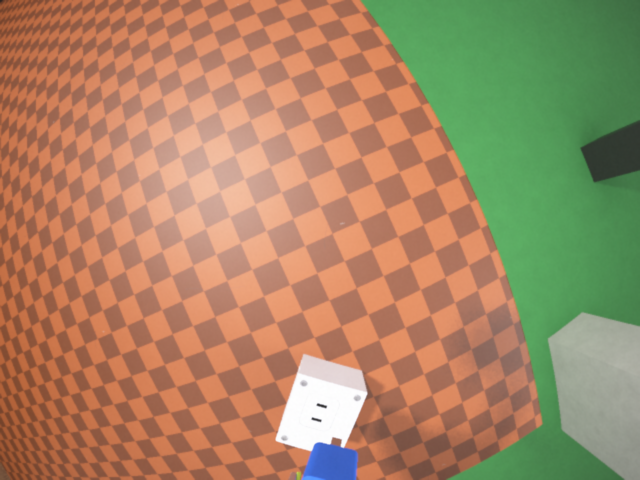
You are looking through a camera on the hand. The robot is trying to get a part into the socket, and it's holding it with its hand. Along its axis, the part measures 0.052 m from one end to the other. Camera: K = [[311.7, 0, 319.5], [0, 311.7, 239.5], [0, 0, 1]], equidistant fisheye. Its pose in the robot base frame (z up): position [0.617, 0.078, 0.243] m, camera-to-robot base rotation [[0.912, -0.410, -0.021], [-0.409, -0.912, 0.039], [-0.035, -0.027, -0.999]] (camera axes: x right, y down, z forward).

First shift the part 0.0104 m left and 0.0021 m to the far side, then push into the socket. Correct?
Not yet. Swing the part's back end 6.1 degrees right and 3.7 degrees to the far side, pivoting on its tip. Twist it 3.8 degrees clockwise, as seen from its back end. Then make that move, and slide it straight in.
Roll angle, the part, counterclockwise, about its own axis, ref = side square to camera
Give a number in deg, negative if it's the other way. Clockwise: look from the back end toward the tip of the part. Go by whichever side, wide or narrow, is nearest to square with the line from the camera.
-5.8
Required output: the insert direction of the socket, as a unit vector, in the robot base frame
[0.00, 0.00, -1.00]
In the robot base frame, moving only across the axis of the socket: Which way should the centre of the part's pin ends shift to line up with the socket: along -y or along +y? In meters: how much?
+y, 0.0025 m
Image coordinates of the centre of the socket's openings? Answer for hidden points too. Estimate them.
(319,412)
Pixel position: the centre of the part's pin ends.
(334,446)
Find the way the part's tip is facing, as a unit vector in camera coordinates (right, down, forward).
[0.14, 0.09, 0.99]
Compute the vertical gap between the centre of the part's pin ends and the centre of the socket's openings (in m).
0.0446 m
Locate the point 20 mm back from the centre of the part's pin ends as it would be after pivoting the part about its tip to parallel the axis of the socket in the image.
(334,467)
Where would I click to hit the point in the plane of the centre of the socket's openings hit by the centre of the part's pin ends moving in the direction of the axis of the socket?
(333,410)
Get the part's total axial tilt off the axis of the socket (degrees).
7.2 degrees
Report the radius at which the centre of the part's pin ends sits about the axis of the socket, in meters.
0.0106 m
